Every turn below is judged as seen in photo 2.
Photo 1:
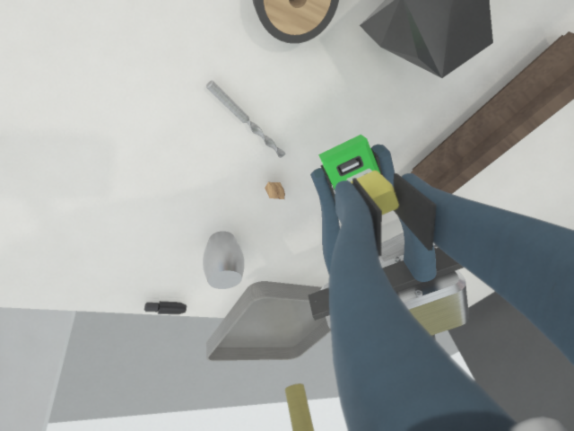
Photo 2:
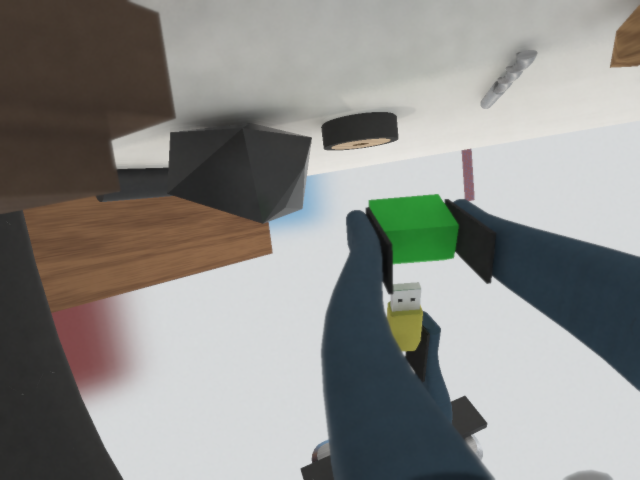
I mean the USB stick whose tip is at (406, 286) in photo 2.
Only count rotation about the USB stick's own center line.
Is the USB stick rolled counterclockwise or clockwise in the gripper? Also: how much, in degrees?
clockwise, 19.7°

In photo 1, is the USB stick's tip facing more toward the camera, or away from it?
away
